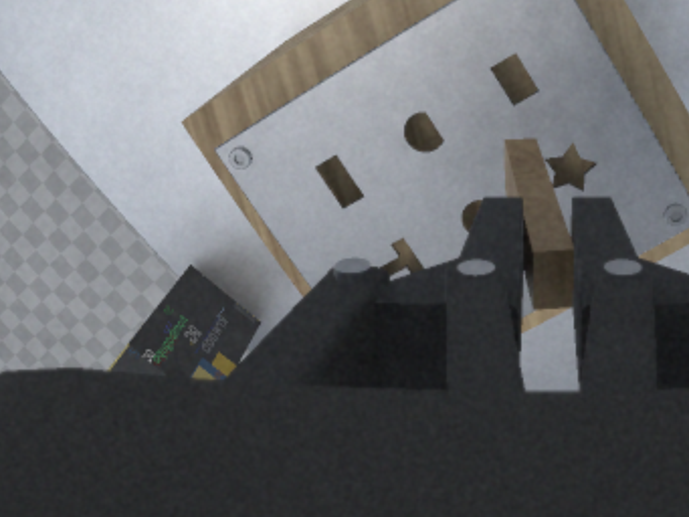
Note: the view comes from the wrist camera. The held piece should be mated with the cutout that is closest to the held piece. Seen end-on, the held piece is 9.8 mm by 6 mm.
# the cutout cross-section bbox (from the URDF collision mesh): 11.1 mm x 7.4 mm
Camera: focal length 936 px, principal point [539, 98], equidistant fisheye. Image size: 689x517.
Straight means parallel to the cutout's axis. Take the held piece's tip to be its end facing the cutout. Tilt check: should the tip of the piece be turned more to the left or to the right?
right

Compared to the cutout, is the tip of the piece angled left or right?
Left.

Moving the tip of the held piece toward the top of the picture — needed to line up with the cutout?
Yes

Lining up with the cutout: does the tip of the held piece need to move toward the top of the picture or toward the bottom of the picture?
Up

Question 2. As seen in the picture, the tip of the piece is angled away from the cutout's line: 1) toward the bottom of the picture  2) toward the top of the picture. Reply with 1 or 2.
2

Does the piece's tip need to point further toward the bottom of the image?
Yes

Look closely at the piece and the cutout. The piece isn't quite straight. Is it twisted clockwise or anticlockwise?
clockwise

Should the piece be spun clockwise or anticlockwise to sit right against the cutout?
anticlockwise
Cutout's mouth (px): [514, 79]
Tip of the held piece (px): [520, 163]
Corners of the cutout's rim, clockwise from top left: [489, 68], [515, 52], [539, 91], [513, 106]
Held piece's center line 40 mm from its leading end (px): [548, 262]
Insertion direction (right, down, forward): [0.00, -0.25, 0.97]
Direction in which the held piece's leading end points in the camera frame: [-0.12, -0.31, 0.94]

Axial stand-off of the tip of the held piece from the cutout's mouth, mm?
Unclear from nearly end-on: roughly 36 to 59 mm. A side view would help.
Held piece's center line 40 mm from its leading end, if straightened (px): [516, 248]
